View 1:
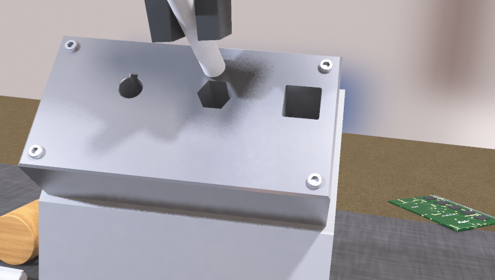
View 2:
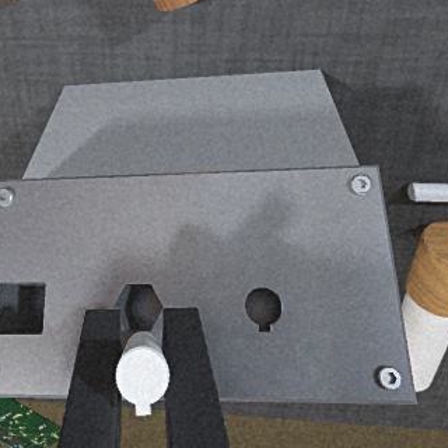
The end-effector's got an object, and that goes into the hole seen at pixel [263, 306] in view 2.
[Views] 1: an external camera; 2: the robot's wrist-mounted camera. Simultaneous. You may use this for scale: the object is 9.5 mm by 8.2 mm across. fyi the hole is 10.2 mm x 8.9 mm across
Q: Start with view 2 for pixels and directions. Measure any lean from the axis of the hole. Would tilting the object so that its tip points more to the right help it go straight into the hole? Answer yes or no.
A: yes
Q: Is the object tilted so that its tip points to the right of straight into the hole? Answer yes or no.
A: no
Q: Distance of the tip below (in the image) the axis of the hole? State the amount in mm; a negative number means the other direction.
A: 9.9
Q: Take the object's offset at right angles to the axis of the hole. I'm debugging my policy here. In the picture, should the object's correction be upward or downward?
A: Upward
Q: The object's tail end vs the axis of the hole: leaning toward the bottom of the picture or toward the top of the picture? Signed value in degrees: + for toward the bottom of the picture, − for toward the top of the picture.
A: 0.9
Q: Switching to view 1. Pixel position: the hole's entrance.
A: [130, 87]
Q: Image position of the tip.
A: [214, 68]
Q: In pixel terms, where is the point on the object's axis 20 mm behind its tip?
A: [198, 33]
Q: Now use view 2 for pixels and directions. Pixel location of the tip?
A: [142, 349]
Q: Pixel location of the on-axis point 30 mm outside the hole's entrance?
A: [271, 304]
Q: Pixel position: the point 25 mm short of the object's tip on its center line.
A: [142, 359]
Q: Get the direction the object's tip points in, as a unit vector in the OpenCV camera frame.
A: [-0.02, 0.34, 0.94]
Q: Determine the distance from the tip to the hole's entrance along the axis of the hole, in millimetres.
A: 1.9
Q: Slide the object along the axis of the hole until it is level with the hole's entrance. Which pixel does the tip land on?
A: [143, 349]
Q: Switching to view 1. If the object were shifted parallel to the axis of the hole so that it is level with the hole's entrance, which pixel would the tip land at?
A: [215, 71]
